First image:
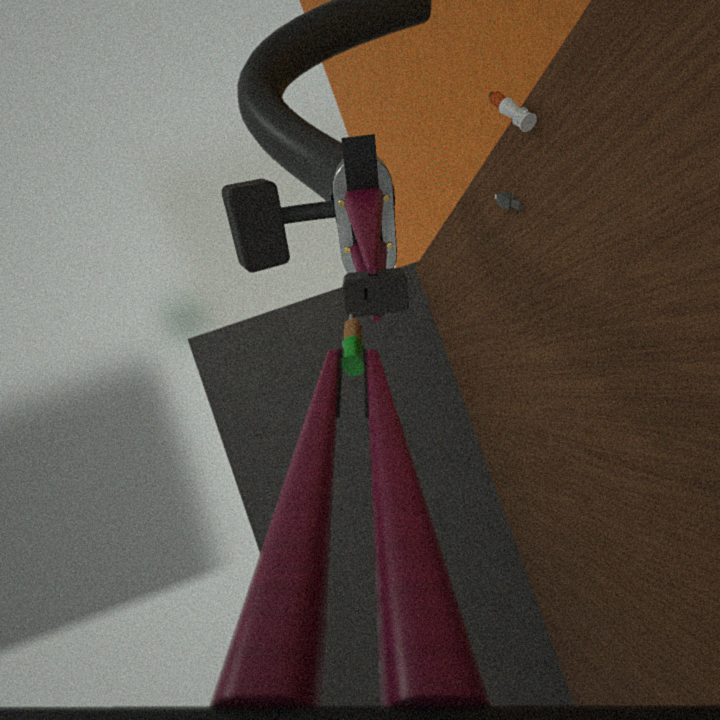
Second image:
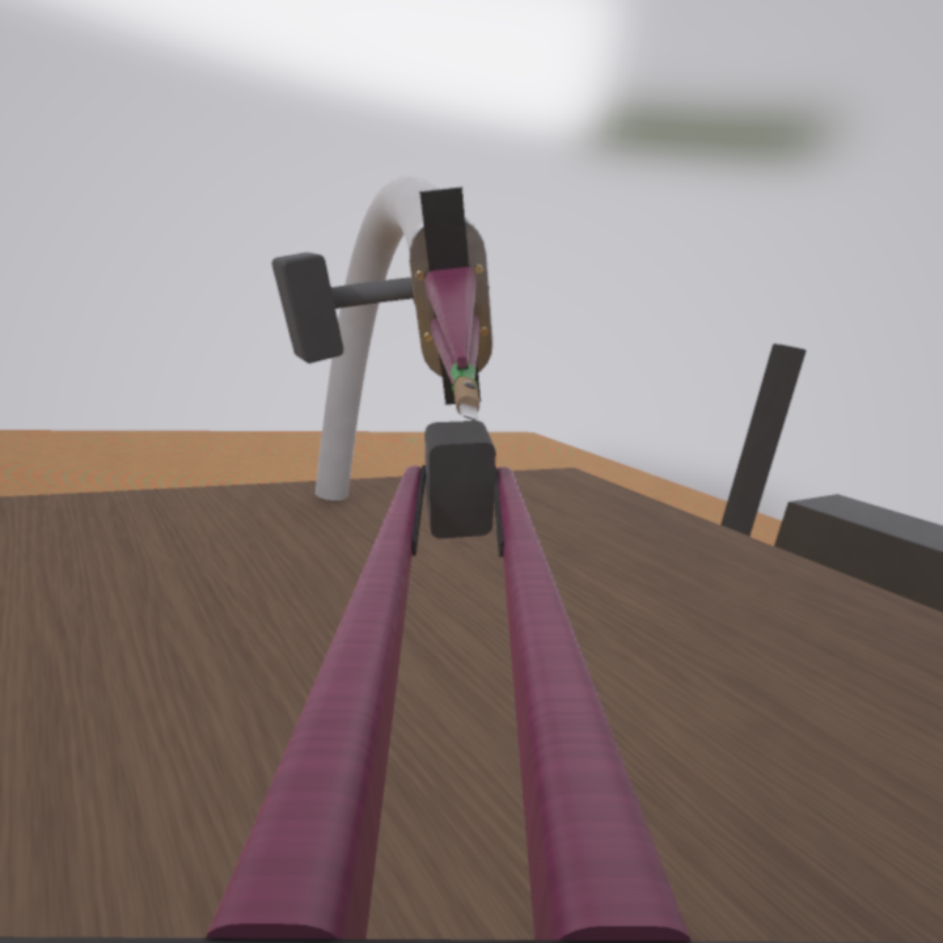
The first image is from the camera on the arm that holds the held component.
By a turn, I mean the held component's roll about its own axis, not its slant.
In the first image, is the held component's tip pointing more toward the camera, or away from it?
away
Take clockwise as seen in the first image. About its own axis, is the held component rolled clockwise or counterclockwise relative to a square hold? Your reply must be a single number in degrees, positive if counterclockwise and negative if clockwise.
+25
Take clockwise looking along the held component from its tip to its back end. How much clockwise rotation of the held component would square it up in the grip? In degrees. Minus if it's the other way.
-25
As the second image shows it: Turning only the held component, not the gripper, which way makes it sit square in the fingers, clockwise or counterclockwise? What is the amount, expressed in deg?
counterclockwise, 25°
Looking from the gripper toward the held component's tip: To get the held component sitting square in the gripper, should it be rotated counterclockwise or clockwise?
clockwise
